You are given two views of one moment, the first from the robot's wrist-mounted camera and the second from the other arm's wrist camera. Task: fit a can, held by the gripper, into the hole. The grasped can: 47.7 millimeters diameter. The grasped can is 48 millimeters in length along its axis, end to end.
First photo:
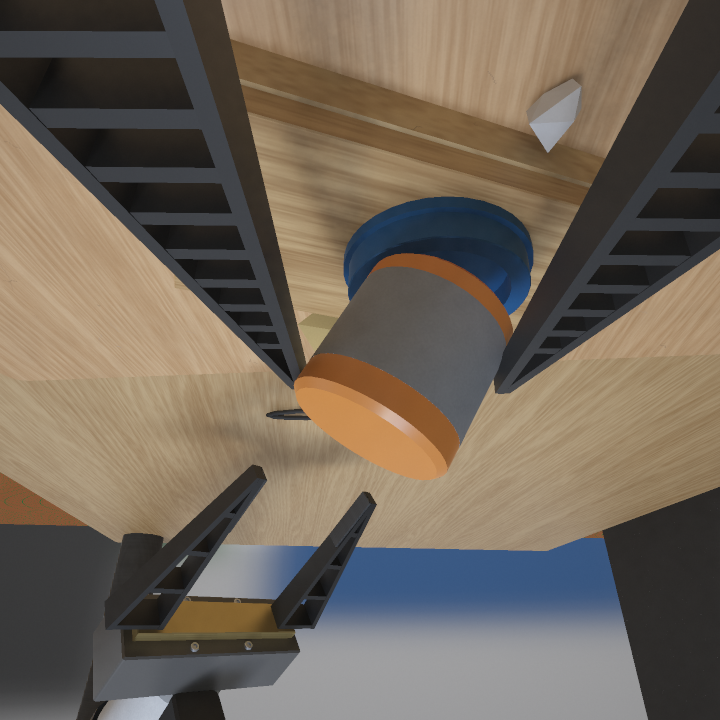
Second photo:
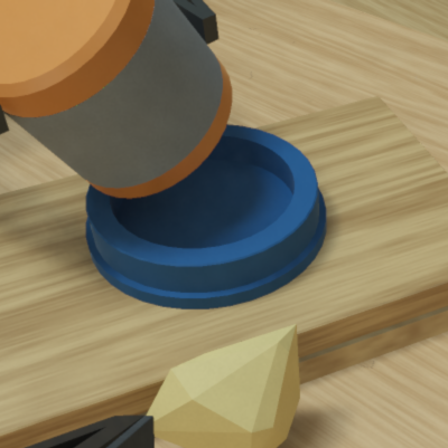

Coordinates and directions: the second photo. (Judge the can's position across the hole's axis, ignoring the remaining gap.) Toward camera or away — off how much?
12 mm away from the camera.

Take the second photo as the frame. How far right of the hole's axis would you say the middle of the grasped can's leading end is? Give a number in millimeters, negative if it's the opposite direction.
-9

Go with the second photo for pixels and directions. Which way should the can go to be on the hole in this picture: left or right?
right

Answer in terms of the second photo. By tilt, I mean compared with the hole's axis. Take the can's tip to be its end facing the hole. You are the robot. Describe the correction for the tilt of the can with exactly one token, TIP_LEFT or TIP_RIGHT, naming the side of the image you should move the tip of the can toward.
TIP_LEFT

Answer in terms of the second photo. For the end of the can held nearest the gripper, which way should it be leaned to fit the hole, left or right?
right

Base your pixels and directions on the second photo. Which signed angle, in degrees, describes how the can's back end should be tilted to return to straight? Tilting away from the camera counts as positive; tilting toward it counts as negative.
+15°
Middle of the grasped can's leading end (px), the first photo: (440, 306)
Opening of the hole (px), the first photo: (437, 296)
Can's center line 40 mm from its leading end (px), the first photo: (377, 412)
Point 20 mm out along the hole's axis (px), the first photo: (439, 346)
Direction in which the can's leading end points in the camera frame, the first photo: [0.50, -0.78, 0.39]
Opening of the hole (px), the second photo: (203, 188)
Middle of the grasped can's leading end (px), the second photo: (157, 124)
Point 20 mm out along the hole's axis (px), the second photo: (193, 125)
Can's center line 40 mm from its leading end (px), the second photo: (61, 26)
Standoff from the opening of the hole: 14 mm
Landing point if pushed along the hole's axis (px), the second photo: (165, 166)
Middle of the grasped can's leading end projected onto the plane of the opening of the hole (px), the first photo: (438, 270)
